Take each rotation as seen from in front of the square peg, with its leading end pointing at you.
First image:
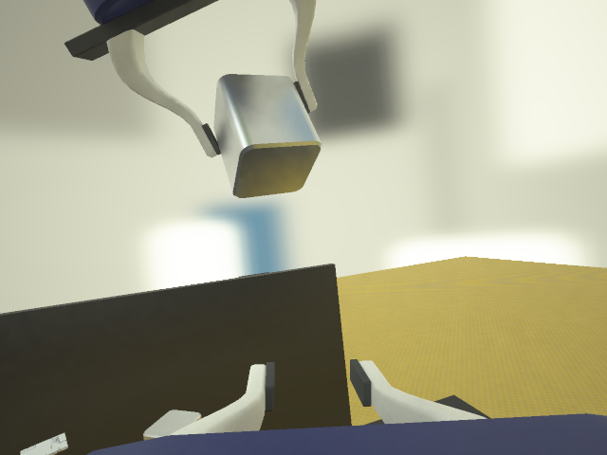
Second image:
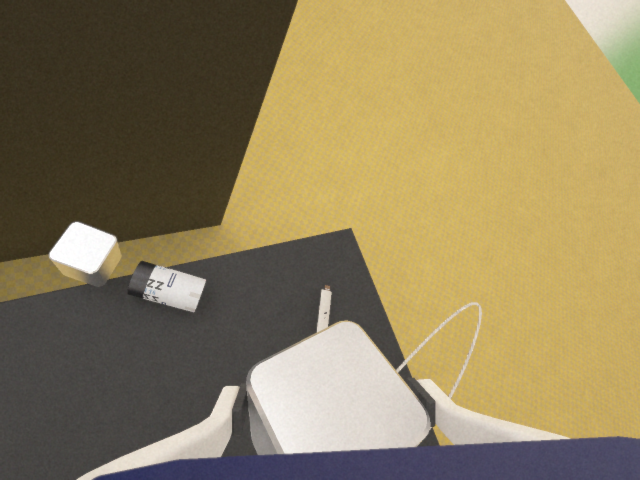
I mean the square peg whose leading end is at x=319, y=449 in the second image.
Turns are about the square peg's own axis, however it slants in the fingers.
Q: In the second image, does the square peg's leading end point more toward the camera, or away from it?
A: away
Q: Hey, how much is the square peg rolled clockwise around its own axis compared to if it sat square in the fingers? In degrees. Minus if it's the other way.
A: 29
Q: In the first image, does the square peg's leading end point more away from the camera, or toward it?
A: toward
